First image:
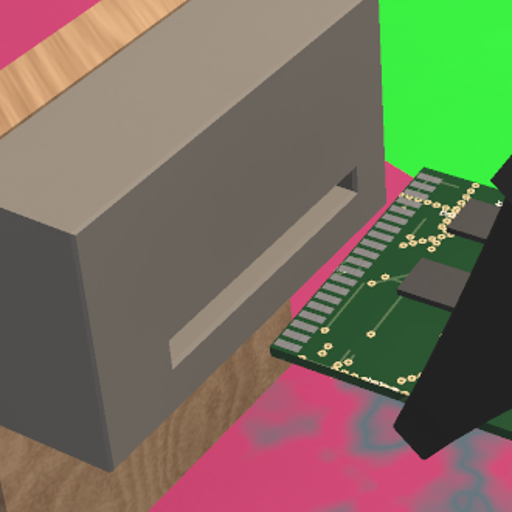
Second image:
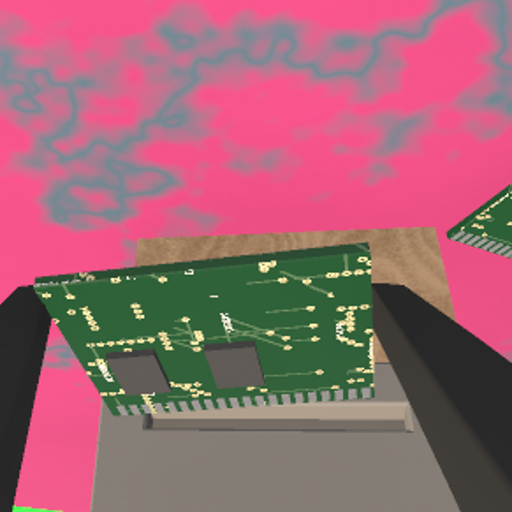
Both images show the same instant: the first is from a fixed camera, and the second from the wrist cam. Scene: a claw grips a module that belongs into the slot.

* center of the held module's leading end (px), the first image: (350, 256)
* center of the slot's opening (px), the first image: (269, 262)
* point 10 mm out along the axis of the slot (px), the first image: (331, 284)
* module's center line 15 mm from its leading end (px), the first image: (448, 287)
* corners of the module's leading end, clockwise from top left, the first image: (422, 167), (422, 176), (270, 354), (269, 345)
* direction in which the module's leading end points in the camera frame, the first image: [-0.89, -0.28, 0.36]
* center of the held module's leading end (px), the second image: (239, 402)
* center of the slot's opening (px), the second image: (273, 416)
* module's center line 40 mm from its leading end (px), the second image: (197, 271)
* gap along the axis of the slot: 10.1 mm
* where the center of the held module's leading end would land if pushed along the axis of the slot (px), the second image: (245, 426)
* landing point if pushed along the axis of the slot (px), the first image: (288, 234)

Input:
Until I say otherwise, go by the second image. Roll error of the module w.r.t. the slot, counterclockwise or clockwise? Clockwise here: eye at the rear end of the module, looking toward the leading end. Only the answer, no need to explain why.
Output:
counterclockwise

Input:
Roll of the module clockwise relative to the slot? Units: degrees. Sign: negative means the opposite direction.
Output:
-3.3

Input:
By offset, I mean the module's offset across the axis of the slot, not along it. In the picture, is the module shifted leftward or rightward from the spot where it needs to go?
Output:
It's shifted leftward.

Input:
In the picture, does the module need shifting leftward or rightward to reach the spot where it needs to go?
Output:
It needs shifting rightward.

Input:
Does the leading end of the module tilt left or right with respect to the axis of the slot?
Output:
right

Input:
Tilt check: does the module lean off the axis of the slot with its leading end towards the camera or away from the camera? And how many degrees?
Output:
towards, 0.4°

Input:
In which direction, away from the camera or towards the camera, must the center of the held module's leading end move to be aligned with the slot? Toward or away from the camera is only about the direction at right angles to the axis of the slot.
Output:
away

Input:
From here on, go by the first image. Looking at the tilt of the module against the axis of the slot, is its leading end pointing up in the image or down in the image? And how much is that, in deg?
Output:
down, 1.5°
